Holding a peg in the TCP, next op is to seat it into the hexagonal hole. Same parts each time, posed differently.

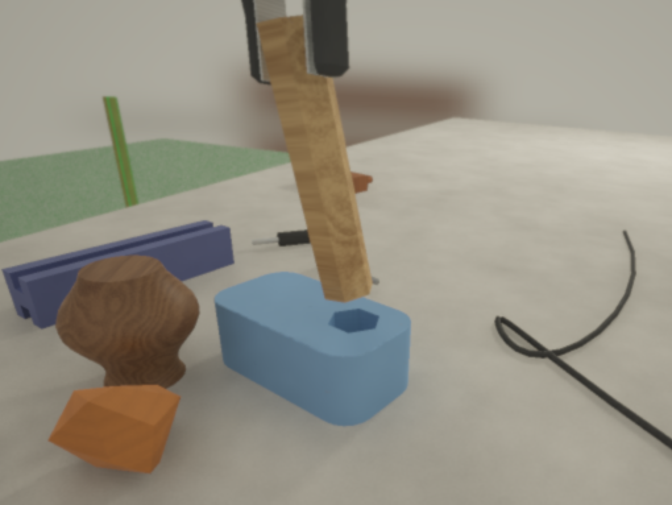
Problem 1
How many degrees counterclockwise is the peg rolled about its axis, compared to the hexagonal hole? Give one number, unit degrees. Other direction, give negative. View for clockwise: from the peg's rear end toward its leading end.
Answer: +3.0
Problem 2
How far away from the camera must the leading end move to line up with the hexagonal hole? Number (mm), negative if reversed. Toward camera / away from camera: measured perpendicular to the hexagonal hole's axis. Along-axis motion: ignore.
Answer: +1.5
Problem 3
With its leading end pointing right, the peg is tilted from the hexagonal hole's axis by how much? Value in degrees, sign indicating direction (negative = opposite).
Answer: +10.9
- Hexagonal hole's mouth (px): (354, 320)
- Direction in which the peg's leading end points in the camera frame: [0.14, 0.88, 0.46]

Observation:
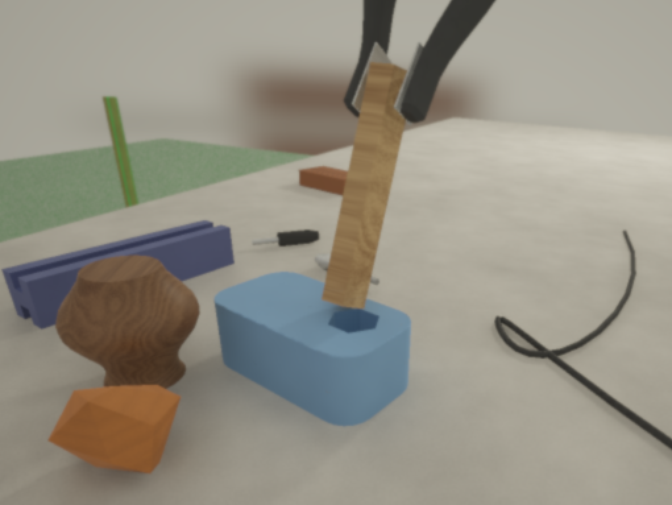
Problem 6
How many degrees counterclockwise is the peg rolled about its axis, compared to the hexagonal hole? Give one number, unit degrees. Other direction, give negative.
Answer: +8.0
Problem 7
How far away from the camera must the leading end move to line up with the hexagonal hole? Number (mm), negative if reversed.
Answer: -6.6
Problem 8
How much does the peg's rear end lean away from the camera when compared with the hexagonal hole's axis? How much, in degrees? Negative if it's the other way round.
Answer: +16.8
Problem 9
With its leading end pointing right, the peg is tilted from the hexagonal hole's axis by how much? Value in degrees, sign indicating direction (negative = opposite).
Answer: -12.5
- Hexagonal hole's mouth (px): (354, 320)
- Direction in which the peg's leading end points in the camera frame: [-0.23, 0.96, 0.14]

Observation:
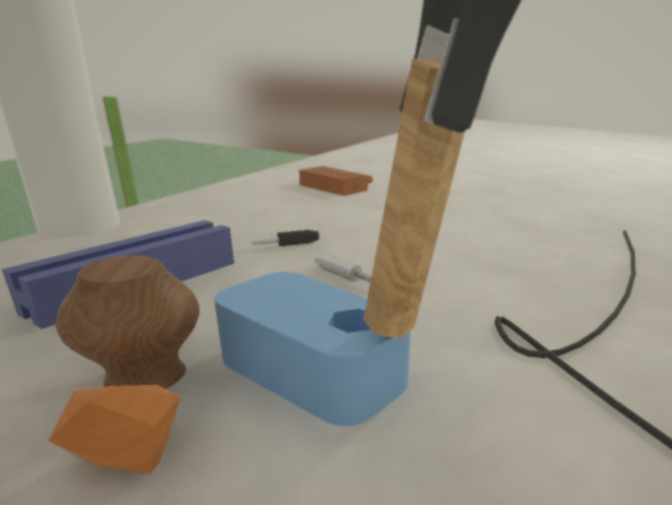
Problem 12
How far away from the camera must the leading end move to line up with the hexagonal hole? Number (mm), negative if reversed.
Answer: +8.0
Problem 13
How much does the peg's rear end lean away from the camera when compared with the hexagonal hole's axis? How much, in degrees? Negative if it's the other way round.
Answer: -7.3
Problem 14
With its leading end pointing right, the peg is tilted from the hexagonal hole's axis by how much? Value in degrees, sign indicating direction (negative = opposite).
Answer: -8.6
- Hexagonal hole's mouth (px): (354, 320)
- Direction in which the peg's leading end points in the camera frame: [-0.21, 0.82, 0.54]

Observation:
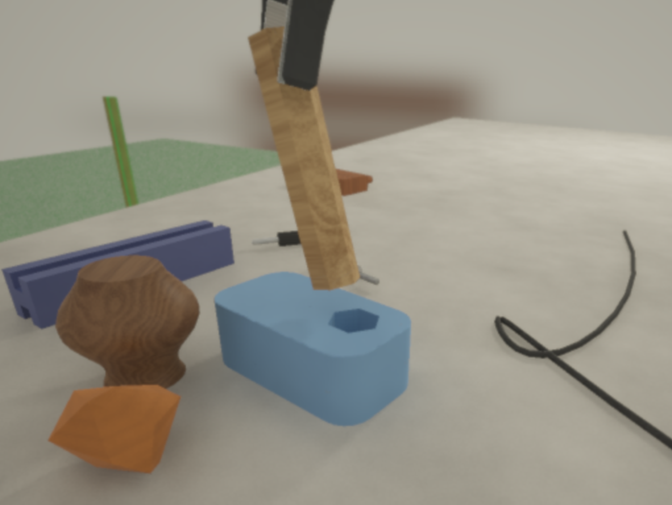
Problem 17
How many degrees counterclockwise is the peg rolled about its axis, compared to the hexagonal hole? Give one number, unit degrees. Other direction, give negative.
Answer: -0.6
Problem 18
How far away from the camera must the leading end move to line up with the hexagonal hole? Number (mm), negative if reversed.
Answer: -9.0
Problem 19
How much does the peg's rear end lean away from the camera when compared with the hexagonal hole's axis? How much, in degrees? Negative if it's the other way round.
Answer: +10.2
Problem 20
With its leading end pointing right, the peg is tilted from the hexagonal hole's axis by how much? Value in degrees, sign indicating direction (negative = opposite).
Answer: +12.2
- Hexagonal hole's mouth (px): (354, 320)
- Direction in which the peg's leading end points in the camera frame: [0.18, 0.93, 0.31]

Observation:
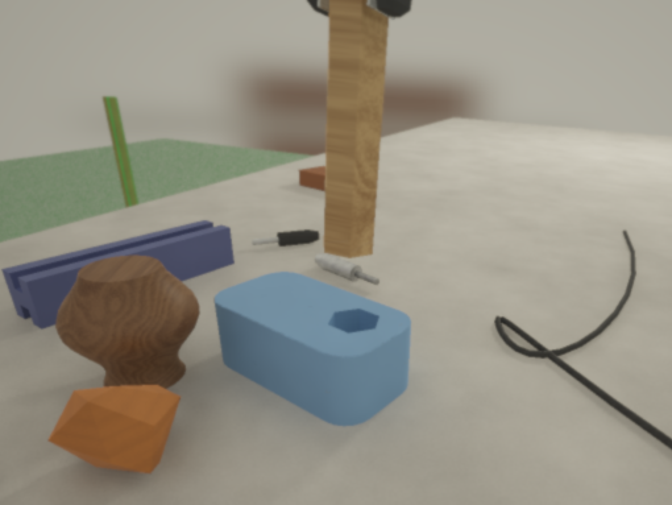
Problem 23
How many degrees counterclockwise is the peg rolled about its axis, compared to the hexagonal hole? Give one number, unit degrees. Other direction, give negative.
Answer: +15.7
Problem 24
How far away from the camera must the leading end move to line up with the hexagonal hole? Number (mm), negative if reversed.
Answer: +2.4
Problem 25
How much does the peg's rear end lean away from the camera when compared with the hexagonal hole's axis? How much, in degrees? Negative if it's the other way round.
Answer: +0.7
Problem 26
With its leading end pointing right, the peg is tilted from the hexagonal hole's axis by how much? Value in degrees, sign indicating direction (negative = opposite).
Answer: -3.1
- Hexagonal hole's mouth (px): (354, 320)
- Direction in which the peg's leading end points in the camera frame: [-0.10, 0.90, 0.43]

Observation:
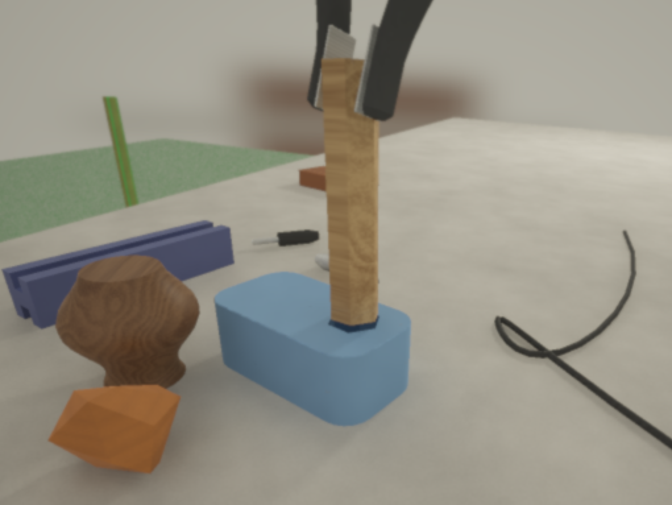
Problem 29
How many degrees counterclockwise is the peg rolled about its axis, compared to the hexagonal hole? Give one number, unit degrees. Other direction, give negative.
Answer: +1.0
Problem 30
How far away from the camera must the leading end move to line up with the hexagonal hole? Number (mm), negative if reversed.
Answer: -0.2
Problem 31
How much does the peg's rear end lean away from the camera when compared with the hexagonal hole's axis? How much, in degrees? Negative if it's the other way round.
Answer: +5.5
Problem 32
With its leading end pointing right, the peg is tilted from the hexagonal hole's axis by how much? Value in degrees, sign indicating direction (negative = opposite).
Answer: +0.8
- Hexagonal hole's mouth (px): (354, 320)
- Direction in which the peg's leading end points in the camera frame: [-0.03, 0.93, 0.37]

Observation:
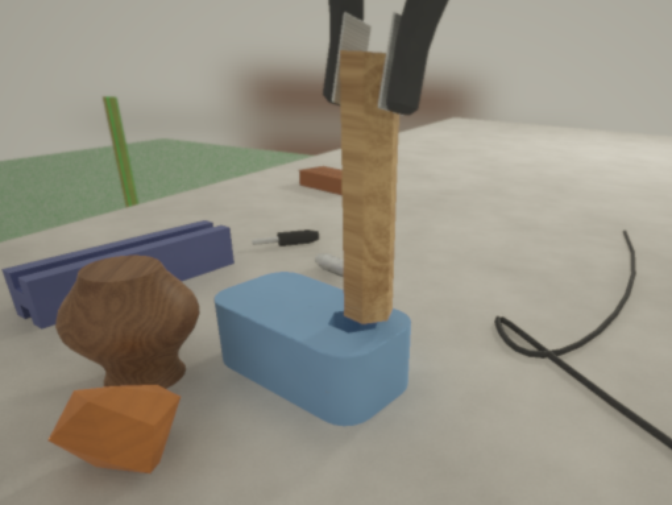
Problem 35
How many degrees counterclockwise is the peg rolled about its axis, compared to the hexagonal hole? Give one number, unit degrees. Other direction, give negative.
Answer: -3.7
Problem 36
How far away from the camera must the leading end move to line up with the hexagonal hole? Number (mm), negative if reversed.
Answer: +1.6
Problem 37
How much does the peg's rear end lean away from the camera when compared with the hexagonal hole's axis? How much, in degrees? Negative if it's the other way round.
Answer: 0.0
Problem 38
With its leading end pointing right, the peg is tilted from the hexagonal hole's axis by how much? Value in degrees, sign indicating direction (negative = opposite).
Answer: 0.0
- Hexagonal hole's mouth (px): (354, 320)
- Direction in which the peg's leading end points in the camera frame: [-0.05, 0.89, 0.45]

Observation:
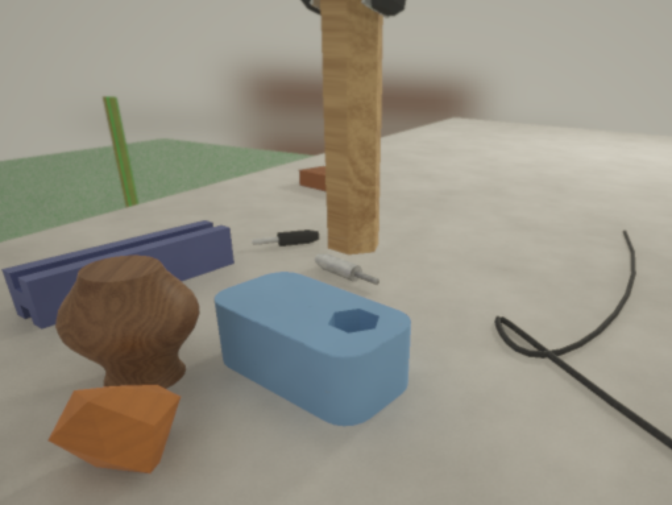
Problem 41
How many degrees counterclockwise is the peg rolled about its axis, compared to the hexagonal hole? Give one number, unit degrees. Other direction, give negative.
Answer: 0.0
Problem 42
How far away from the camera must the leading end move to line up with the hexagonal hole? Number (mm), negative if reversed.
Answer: 0.0
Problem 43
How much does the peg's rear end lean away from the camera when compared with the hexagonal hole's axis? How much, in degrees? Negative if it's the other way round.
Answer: 0.0
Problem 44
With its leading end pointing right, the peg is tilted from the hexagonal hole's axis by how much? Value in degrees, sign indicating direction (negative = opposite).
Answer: 0.0
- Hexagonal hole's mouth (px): (354, 320)
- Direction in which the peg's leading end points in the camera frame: [-0.05, 0.89, 0.45]
